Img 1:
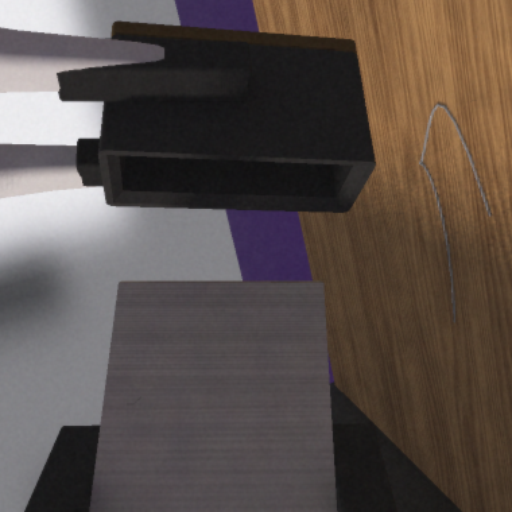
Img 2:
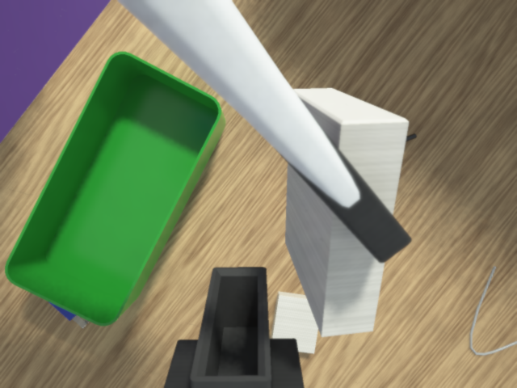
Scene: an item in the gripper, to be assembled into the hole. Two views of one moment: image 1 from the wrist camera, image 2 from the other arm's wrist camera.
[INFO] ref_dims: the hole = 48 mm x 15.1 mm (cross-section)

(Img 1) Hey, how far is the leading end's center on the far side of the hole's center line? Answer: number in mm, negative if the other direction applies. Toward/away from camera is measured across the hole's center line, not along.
28.2
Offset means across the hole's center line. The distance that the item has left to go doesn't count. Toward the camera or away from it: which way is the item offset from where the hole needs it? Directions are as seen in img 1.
Away
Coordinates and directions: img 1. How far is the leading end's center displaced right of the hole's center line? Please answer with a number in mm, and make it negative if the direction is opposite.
-3.7
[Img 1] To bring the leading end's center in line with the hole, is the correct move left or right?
Right
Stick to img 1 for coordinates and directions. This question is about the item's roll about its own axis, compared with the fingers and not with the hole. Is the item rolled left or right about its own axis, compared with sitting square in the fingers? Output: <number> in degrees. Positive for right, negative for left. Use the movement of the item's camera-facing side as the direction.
0.0
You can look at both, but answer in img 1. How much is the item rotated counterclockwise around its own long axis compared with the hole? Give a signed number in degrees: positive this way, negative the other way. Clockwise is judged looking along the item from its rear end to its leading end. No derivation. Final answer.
7.6
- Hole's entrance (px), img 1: (236, 185)
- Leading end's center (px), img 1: (222, 291)
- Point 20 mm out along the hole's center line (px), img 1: (239, 273)
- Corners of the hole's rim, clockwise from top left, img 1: (118, 161), (356, 170), (337, 205), (122, 198)
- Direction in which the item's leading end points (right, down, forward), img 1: [-0.01, -0.86, 0.50]
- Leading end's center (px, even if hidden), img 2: (321, 280)
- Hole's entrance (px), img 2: (236, 312)
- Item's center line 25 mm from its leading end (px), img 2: (326, 213)
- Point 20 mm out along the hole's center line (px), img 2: (234, 262)
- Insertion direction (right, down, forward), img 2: [0.01, 0.93, 0.37]
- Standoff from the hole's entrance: 13.1 mm
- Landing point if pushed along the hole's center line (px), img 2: (318, 312)
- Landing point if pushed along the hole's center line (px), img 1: (222, 241)
